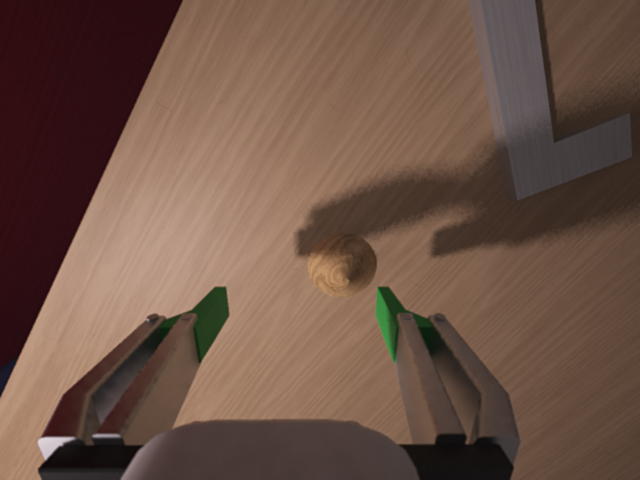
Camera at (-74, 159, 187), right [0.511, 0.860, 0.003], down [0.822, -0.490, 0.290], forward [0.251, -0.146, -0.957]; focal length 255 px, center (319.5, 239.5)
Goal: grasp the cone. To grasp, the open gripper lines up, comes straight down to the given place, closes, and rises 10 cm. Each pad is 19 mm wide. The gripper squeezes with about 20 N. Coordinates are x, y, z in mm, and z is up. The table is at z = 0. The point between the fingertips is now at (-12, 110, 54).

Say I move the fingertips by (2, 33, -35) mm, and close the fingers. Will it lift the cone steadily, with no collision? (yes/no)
no
